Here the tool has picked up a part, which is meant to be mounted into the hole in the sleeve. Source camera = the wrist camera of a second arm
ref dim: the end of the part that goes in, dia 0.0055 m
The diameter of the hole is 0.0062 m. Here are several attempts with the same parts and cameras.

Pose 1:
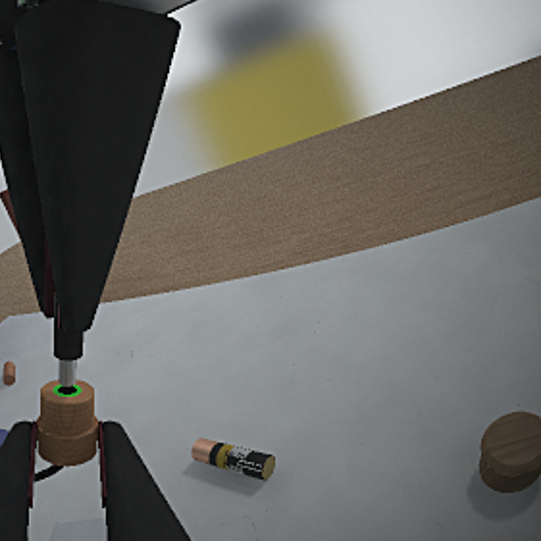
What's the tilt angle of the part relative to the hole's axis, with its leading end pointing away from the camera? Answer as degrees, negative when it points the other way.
+4

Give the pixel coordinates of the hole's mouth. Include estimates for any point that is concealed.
[67, 390]

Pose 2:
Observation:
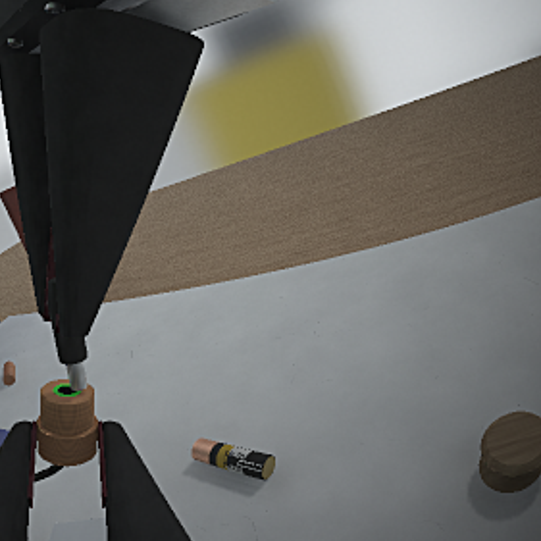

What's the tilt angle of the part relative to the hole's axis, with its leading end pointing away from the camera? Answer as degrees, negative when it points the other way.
+1

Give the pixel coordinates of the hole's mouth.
[67, 390]

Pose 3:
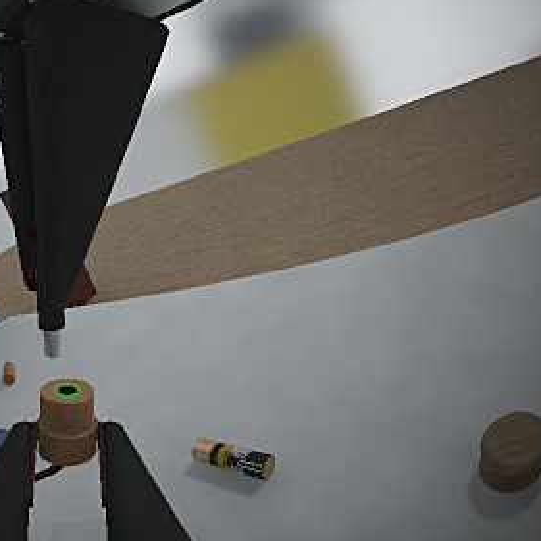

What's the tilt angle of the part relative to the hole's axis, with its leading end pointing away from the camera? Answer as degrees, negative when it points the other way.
+1

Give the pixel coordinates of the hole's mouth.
[67, 390]

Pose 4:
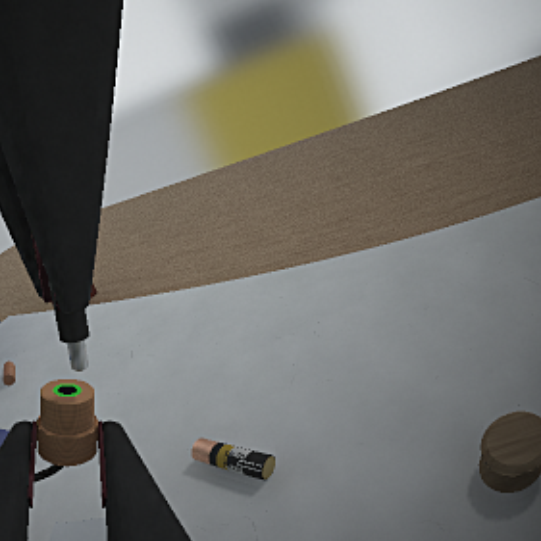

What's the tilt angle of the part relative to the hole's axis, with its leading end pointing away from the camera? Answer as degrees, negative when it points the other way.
+2

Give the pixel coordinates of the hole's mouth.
[67, 390]

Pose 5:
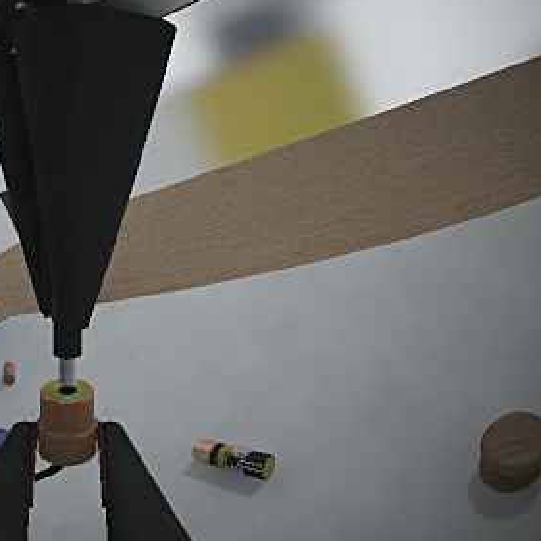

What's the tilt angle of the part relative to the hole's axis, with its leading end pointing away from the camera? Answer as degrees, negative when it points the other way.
0

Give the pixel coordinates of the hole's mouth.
[67, 390]

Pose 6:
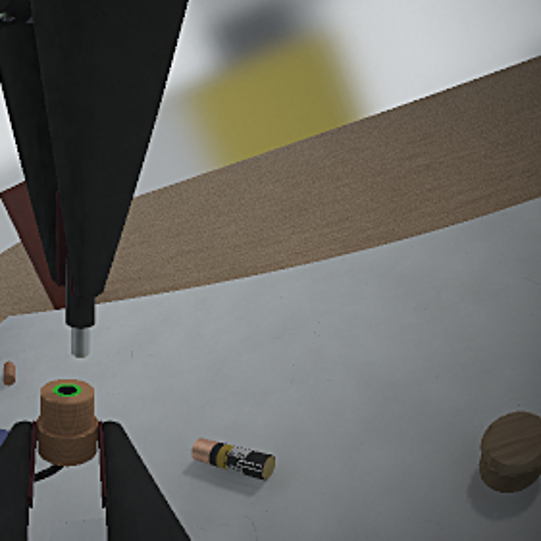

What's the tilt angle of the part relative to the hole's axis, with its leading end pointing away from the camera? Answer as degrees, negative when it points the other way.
0

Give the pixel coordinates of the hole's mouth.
[67, 390]

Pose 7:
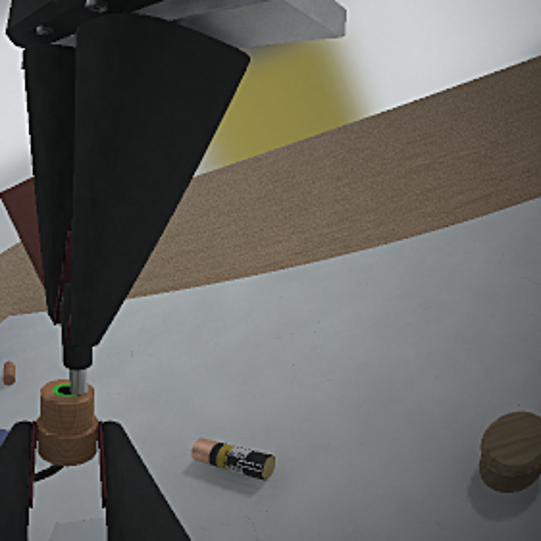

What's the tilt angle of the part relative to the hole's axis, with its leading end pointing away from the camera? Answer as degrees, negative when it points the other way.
+6

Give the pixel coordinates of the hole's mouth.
[67, 390]

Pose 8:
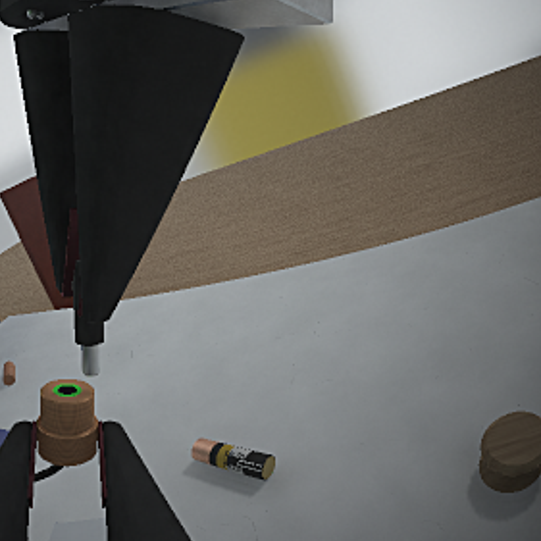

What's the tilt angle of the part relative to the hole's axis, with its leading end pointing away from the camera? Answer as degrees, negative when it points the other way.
-8

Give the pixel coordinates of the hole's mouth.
[67, 390]
